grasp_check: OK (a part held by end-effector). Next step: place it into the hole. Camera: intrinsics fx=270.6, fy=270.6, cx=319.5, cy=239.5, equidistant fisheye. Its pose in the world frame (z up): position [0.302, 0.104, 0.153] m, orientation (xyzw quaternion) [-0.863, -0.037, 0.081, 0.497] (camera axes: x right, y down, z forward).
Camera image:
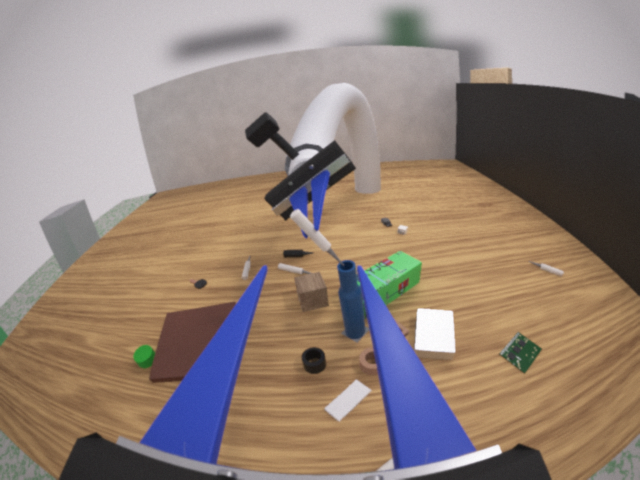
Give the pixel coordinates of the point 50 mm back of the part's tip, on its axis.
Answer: [310, 230]
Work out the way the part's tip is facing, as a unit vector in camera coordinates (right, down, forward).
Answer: [0.62, 0.65, 0.44]
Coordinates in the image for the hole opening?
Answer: [346, 265]
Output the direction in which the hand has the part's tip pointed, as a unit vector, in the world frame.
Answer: [0.52, 0.14, -0.84]
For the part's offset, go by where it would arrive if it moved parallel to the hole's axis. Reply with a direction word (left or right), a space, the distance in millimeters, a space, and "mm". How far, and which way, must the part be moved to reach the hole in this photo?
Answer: right 3 mm
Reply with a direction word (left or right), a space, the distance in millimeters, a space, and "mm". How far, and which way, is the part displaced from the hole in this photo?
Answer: left 3 mm
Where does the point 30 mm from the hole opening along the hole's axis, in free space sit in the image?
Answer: [342, 240]
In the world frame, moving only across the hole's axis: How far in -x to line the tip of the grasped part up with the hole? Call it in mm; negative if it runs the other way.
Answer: -2
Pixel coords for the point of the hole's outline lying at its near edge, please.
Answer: [347, 270]
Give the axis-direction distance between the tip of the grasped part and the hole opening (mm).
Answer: 3 mm
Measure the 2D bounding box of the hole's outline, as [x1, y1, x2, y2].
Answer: [339, 261, 353, 270]
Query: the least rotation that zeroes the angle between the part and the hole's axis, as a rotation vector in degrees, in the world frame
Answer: [-4, 28, 2]
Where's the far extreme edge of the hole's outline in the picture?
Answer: [345, 261]
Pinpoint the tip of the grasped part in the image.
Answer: [343, 265]
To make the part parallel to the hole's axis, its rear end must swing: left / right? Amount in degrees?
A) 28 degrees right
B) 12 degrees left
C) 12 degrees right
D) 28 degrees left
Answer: A
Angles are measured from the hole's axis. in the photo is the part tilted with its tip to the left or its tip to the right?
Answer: right
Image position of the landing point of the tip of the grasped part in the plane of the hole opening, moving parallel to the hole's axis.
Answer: [343, 267]
